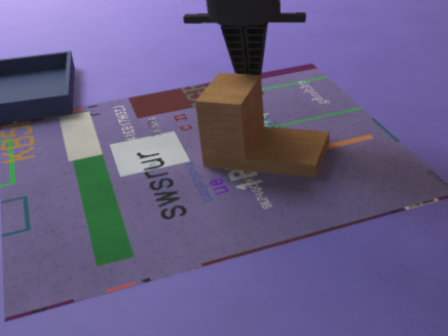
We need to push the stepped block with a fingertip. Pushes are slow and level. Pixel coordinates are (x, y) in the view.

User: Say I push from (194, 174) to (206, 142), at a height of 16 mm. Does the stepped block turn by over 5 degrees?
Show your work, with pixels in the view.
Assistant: In the view, it goes mostly up.
The center of mass is at (245, 127). Projected to the push's height, it's at (246, 136).
The push's line passes left of the center of mass.
Pushing up, left of the center of mass, turns it clockwise.
Answer: Yes.
